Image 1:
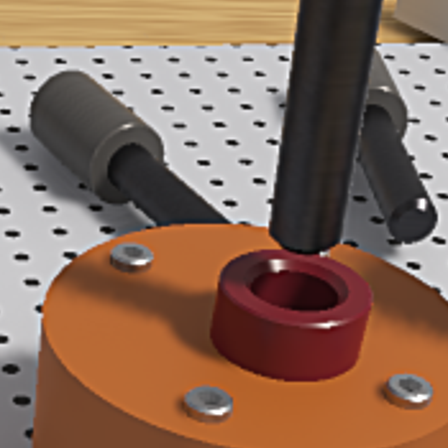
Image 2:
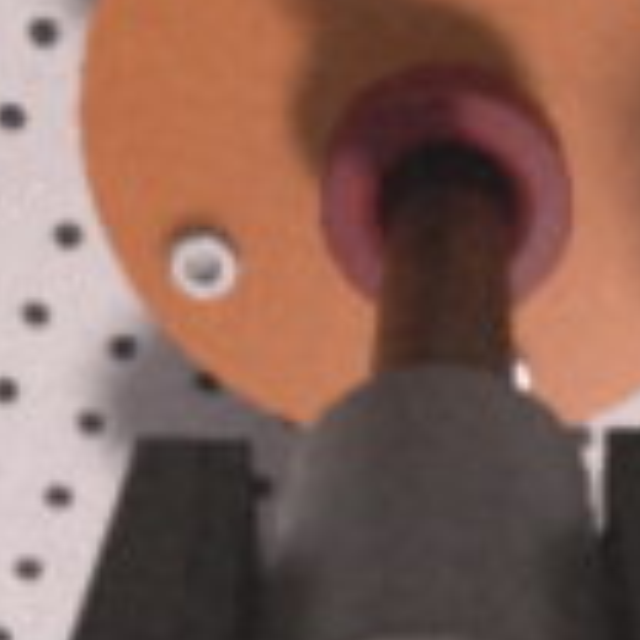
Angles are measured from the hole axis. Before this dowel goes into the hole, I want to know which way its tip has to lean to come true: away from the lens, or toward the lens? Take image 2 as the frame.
Toward the lens
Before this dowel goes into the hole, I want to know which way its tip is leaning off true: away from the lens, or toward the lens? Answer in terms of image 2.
Away from the lens
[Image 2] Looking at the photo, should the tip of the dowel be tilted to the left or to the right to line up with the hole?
To the left.
